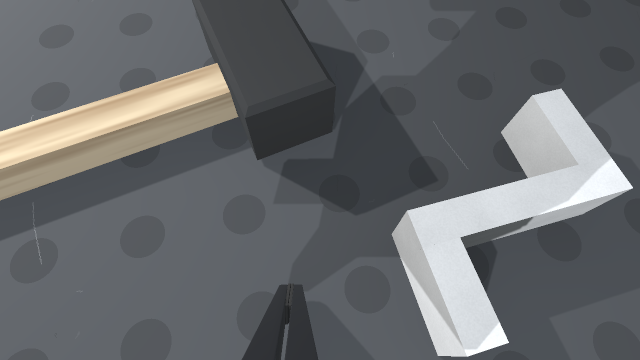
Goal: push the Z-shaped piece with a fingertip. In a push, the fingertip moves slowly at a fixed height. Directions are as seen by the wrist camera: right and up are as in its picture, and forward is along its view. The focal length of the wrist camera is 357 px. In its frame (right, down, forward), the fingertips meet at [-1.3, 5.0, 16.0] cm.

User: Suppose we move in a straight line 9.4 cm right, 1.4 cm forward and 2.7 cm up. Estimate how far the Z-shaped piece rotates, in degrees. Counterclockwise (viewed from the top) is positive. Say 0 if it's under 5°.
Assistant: 0
